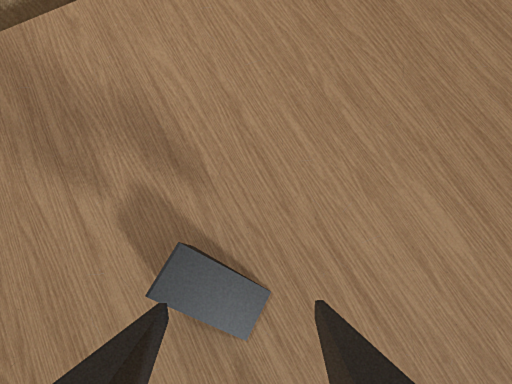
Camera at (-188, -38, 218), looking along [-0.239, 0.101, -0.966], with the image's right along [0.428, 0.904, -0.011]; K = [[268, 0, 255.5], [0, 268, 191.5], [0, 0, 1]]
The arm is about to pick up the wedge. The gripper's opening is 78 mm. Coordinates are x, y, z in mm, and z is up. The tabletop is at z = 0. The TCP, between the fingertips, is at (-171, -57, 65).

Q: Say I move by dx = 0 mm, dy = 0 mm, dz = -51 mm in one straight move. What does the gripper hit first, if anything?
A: The wedge
